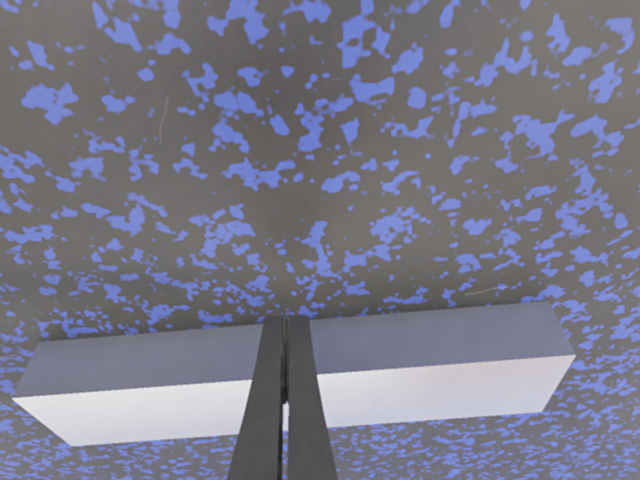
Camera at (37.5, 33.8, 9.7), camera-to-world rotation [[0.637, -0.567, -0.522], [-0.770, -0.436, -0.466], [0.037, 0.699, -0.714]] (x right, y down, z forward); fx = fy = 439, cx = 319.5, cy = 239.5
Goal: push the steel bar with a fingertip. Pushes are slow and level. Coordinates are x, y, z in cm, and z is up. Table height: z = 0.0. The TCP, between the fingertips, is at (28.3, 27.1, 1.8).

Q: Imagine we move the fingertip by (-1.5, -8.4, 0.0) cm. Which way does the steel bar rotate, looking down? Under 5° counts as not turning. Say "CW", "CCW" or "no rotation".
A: CW

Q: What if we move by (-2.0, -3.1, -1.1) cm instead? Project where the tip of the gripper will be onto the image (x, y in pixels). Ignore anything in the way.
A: (322, 351)
